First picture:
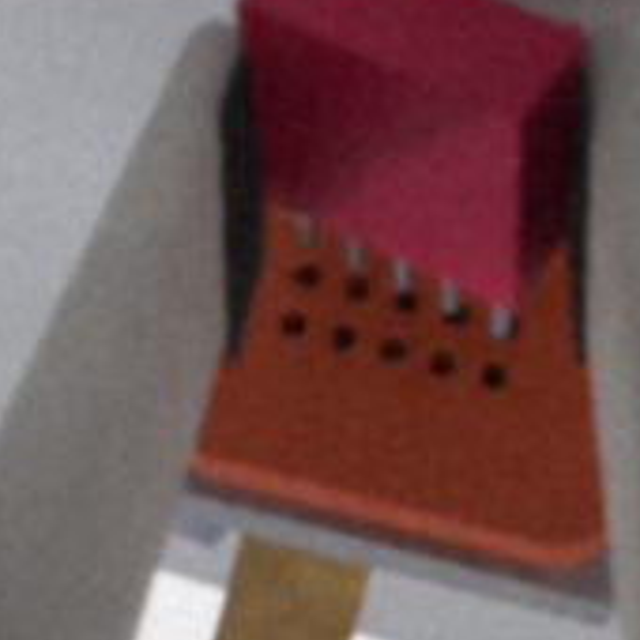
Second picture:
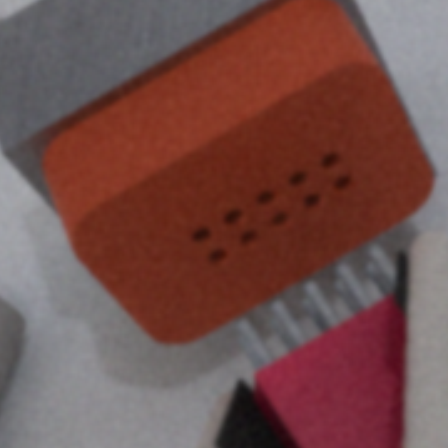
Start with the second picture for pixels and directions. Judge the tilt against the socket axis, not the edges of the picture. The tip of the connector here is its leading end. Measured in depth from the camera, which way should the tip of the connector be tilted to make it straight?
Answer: Away from the camera
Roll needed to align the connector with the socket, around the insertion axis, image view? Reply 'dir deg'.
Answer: ccw 15
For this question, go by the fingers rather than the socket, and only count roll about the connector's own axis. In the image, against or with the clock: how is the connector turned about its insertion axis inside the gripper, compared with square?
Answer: with the clock
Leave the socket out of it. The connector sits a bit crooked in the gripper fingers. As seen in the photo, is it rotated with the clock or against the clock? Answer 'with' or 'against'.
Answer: with
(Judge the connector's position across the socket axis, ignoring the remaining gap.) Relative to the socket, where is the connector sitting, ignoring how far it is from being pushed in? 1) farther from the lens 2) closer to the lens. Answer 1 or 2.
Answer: 1
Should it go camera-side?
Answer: Yes.
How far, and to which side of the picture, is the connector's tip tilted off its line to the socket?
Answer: 6° to the left
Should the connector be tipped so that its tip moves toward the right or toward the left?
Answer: Its tip should move toward the right.
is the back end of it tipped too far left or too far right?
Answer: right
